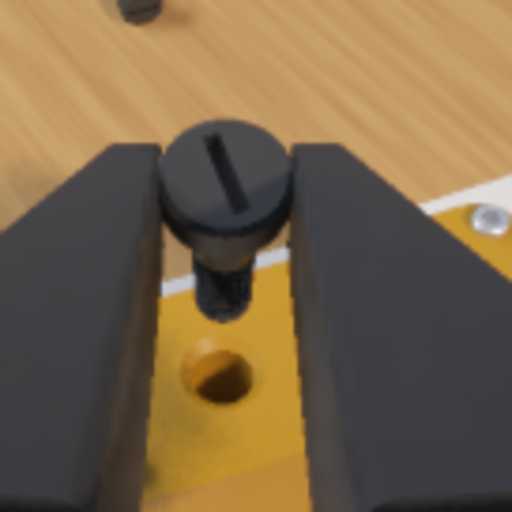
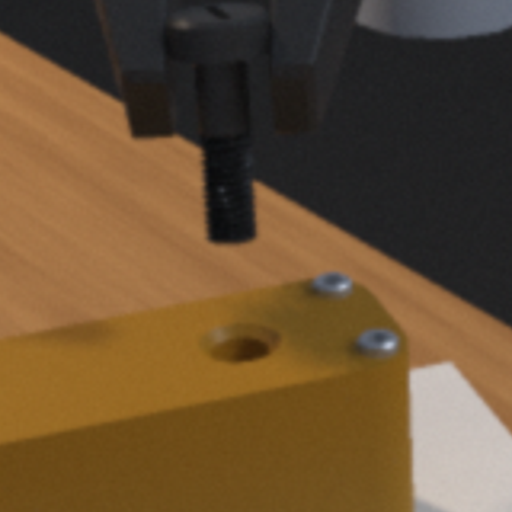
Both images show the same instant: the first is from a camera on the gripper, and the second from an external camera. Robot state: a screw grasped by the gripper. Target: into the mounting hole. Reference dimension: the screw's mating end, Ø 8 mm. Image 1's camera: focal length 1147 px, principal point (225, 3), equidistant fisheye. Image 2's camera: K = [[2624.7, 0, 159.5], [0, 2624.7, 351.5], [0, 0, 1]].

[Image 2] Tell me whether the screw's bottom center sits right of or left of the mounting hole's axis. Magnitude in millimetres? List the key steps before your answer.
Bottom at (231, 238), mounting hole at (239, 342)
Gap along the axis ≈ 18.3 mm
Pushed straight in, it lands at (239, 346)
Its miss has a component of 0.5 px left
Scale that way ≈ 6.57 px/mm
Offset = 0.5 / 6.57 = 0.1 mm
So: Left, 0.1 mm
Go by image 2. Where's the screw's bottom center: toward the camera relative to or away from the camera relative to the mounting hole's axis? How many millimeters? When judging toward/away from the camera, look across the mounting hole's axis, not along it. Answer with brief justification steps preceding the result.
Image 2: bottom at (231, 238), mounting hole at (239, 342)
Image 1: bottom at (223, 297), mounting hole at (222, 371)
Let g be the gap along the axis, d the offset away from image 2's camera, and s the offset to the right in image 2
s ≈ -0.1 mm
In image 2 it looks 15.6 mm out along the axis: 0.88 g + 0.47 d = 15.6
In image 1 it looks 10.1 mm out along the axis: 0.5 g - 0.87 d - 0.08 s = 10.1
Solving: g = 18.3 mm, d = -1.1 mm
So: Toward, 1.1 mm
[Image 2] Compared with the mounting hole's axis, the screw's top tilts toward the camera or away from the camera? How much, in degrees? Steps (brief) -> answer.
Bottom at (231, 238)
30 mm back along its center line: (219, 39)
If it were straight, that would be at (218, 50)
The difference has a component of 13.1 px away from the camera
At about 2.55 px/mm, that's 13.1 / 2.55 = 5.1 mm
Its top leans asin(5.1 / 30) = 10° that way, so its bottom points toward the camera
So: Away, 10 deg
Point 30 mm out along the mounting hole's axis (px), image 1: (223, 254)
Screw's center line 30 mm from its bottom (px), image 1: (225, 190)
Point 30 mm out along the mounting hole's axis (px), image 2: (227, 163)
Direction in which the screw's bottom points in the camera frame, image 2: [0.07, 0.95, 0.31]
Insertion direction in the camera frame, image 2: [0.08, 0.88, 0.47]
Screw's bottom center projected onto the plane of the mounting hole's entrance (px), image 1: (222, 365)
